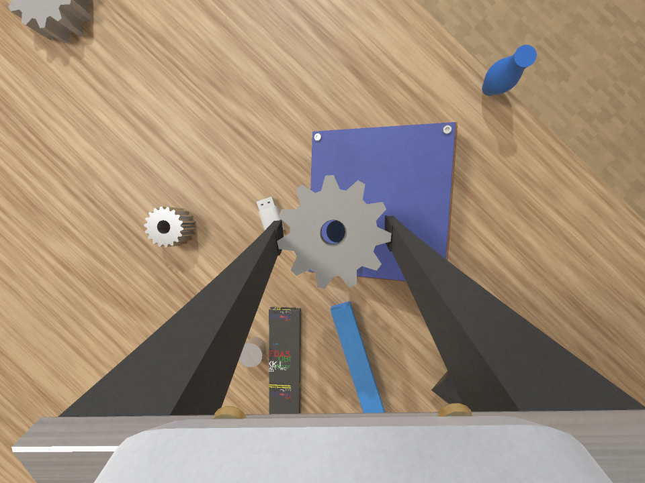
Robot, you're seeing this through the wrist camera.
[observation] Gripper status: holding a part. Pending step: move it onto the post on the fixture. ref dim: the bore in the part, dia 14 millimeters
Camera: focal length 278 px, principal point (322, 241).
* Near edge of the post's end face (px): (347, 230)
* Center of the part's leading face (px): (333, 231)
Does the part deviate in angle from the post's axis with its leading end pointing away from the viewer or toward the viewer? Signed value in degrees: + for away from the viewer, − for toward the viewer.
16
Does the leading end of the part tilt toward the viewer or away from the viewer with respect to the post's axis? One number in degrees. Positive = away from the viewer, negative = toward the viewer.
16
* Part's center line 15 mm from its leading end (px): (333, 232)
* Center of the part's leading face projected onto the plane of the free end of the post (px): (337, 231)
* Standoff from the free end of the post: 8.3 mm
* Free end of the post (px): (337, 231)
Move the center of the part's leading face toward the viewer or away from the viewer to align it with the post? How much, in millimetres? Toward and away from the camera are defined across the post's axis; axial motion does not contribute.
0.0 mm
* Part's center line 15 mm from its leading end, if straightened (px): (325, 232)
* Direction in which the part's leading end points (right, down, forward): [0.04, -0.07, 1.00]
